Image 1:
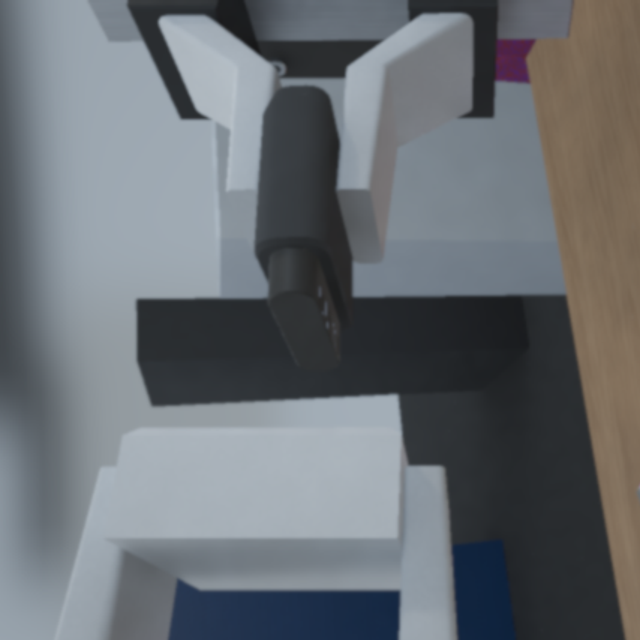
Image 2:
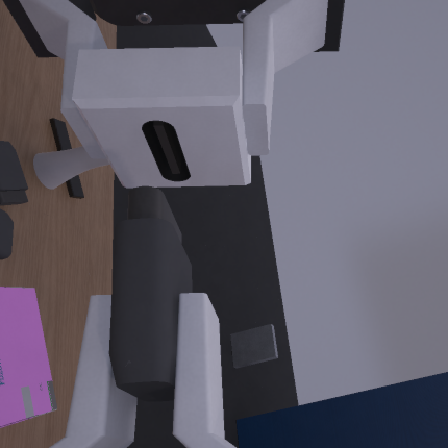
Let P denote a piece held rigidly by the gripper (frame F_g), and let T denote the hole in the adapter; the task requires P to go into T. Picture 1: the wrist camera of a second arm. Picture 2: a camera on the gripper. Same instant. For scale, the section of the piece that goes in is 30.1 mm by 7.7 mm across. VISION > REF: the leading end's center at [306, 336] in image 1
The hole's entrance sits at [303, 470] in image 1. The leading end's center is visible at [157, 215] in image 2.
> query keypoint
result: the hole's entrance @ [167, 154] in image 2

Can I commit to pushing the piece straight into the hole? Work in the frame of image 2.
Not yet. Tilt the piece's back end 3° left, pivoting on its leading end. Move the piece 1.5 mm right and 6.6 mm away from the camera. Then push it straight in.

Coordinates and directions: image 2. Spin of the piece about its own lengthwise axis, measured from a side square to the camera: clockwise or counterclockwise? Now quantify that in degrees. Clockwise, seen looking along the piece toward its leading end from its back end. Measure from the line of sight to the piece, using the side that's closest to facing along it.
counterclockwise, 13°
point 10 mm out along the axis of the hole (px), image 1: [308, 413]
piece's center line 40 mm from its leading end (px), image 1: [312, 146]
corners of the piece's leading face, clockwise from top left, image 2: [124, 187], [160, 184], [184, 239], [155, 241]
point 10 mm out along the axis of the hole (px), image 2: [165, 187]
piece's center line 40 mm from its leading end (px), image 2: [155, 383]
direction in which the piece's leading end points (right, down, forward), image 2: [-0.07, -0.92, 0.38]
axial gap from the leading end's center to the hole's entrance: 21.4 mm
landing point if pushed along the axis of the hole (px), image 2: [162, 140]
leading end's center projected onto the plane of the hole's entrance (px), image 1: [295, 457]
